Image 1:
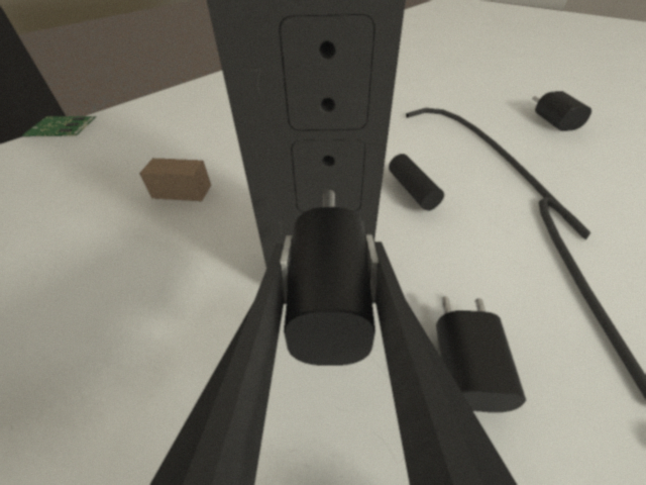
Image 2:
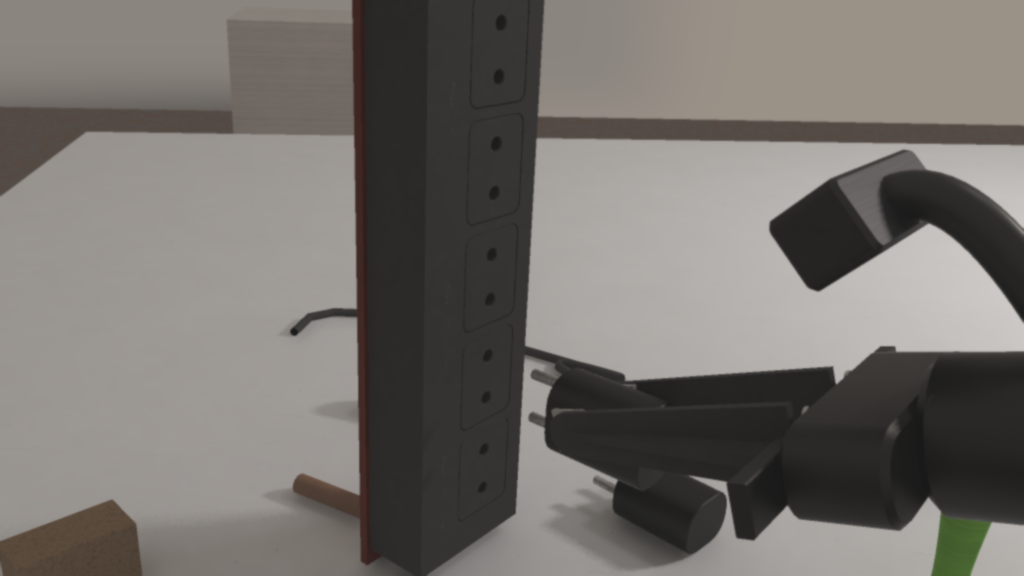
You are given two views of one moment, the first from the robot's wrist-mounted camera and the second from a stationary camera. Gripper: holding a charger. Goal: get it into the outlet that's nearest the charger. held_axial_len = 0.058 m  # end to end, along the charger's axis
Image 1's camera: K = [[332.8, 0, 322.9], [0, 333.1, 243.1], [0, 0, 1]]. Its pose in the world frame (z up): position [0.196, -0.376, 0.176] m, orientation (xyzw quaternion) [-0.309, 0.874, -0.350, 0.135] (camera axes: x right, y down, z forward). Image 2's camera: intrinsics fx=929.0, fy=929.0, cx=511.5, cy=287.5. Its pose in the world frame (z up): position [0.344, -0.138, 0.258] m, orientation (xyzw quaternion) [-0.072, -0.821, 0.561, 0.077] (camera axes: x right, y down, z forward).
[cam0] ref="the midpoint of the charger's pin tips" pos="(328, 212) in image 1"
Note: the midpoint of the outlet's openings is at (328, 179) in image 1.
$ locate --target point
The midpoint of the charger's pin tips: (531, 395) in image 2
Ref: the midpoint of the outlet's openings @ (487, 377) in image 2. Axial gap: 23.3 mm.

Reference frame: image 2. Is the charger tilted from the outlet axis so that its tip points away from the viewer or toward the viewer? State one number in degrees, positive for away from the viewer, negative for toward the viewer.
0
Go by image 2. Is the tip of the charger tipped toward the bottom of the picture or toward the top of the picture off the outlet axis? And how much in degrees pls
0 deg
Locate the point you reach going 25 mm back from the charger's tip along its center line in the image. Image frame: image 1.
(329, 257)
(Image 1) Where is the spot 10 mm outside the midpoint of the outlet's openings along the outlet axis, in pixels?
(328, 192)
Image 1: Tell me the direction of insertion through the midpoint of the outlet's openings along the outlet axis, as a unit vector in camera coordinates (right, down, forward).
[0.00, -0.72, 0.70]
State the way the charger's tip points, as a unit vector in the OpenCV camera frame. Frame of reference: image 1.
[0.01, -0.72, 0.70]
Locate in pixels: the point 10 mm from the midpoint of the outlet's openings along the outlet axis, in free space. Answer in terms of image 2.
(505, 385)
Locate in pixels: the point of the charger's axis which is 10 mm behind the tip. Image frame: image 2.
(552, 403)
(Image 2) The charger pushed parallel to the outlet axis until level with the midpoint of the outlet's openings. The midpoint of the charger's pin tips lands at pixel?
(487, 376)
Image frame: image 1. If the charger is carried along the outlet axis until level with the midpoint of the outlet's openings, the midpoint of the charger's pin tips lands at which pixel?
(328, 178)
